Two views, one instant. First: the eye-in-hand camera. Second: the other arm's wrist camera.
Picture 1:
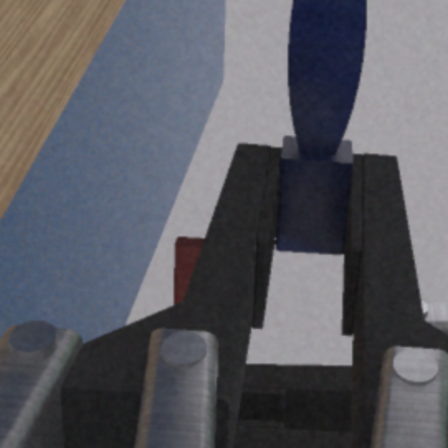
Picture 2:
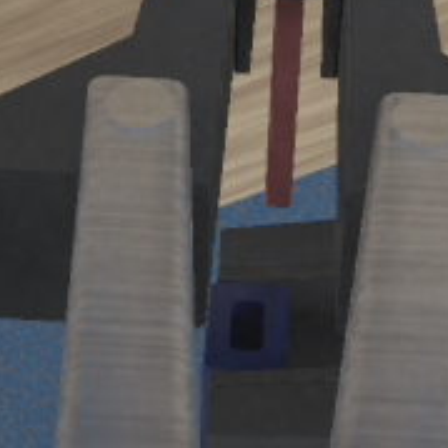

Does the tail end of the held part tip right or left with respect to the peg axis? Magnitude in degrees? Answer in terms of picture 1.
0°

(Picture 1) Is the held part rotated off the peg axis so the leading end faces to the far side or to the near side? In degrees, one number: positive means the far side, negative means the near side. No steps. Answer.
0

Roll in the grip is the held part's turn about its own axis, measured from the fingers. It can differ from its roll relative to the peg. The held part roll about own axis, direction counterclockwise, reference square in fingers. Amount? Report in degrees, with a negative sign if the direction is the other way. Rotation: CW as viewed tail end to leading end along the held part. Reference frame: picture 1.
+2

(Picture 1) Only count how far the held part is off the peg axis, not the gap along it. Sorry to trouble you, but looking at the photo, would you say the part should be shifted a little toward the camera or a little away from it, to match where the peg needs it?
toward

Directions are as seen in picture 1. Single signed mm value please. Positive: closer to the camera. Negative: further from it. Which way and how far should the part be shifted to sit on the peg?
1

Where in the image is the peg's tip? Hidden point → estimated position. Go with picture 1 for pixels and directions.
(193, 242)

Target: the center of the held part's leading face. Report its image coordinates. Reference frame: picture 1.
(310, 240)

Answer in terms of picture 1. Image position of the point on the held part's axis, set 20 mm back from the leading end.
(319, 118)

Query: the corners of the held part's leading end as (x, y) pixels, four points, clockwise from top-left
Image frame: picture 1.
(277, 225), (343, 229), (344, 256), (274, 252)

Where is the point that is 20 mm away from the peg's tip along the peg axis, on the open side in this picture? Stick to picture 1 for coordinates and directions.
(196, 116)

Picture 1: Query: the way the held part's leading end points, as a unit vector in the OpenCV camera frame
[-0.08, 0.93, 0.36]

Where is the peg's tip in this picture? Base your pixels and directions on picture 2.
(278, 188)

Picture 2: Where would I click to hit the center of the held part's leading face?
(247, 324)

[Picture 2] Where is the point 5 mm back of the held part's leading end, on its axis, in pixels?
(245, 359)

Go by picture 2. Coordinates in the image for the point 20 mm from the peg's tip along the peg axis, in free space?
(271, 317)

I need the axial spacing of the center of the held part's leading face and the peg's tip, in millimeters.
0

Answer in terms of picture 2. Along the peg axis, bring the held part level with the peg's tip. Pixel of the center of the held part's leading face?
(247, 323)

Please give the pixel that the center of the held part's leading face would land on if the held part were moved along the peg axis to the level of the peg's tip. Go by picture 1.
(309, 241)
